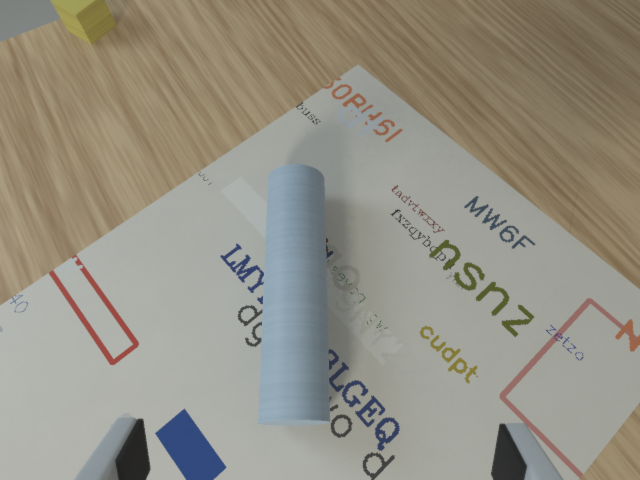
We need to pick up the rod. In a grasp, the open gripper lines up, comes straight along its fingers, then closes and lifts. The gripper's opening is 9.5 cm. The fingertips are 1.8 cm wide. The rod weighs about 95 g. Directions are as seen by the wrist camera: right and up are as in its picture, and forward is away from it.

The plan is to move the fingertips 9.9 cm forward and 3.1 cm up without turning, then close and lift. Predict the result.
It's held firmly, and lifts cleanly.

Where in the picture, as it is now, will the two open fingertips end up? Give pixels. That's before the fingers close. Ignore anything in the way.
[224, 290] and [418, 292]
